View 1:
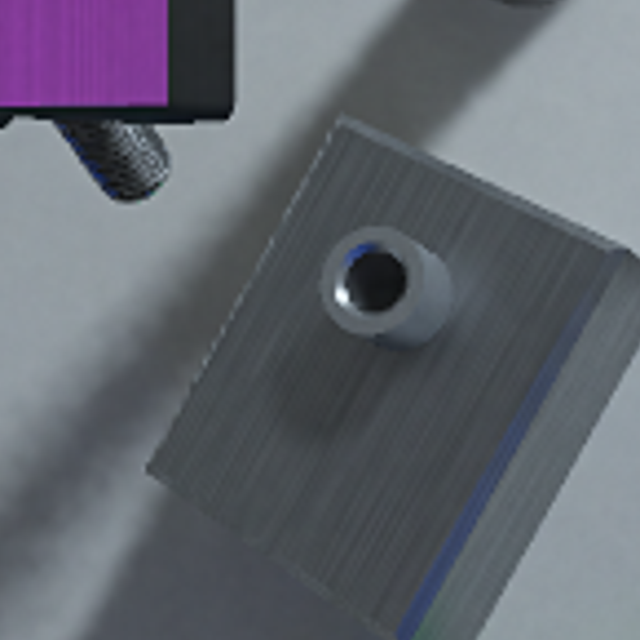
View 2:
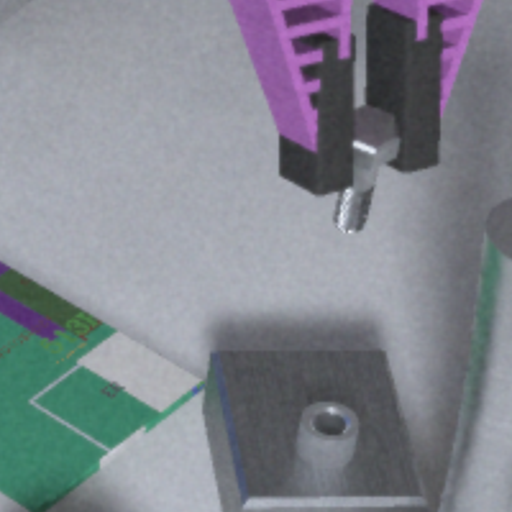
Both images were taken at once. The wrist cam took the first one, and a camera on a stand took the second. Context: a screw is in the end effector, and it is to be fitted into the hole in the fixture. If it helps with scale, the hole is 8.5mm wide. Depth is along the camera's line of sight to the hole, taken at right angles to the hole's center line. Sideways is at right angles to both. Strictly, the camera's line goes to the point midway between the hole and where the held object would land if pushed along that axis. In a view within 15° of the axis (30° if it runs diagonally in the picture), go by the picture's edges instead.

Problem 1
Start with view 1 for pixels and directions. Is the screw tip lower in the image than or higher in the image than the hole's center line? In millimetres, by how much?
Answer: lower, 2.5 mm
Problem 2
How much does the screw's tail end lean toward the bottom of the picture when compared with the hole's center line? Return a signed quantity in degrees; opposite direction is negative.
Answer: -16
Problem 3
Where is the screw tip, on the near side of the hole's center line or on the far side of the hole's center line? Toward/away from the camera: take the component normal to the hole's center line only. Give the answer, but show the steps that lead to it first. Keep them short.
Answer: View 1: tip at (135, 170), hole at (371, 280)
View 2: tip at (349, 220), hole at (330, 421)
Let g be the gap along the axis, d the offset away from view 1's camera, and s the offset downward in view 1
s ≈ 2.5 mm
In view 1 it looks 25.4 mm out along the axis: 0.47 g + 0.89 d - 0.01 s = 25.4
In view 2 it looks 47.4 mm out along the axis: 0.75 g + 0.18 d + 0.64 s = 47.4
Solving: g = 62.1 mm, d = -4.2 mm
=> near side
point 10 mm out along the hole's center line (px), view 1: (339, 260)
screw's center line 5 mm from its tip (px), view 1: (118, 145)
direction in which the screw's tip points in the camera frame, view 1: [0.36, 0.49, 0.80]
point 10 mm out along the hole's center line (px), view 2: (335, 391)
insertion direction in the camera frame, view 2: [-0.02, 0.74, 0.67]
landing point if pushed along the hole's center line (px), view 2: (312, 414)
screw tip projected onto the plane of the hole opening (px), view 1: (385, 310)
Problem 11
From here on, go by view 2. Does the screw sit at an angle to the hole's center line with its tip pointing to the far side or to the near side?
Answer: far side
